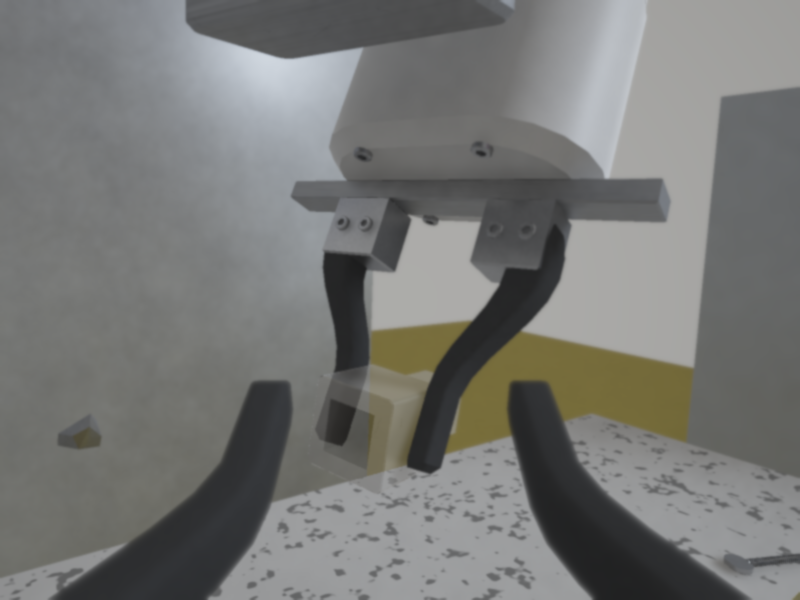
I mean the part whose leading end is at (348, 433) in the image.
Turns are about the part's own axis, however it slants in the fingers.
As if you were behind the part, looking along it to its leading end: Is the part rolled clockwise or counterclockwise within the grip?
counterclockwise

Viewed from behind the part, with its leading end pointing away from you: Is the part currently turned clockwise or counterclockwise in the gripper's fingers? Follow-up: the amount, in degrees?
counterclockwise, 6°

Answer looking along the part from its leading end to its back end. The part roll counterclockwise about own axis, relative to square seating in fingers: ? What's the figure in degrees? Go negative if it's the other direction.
-6
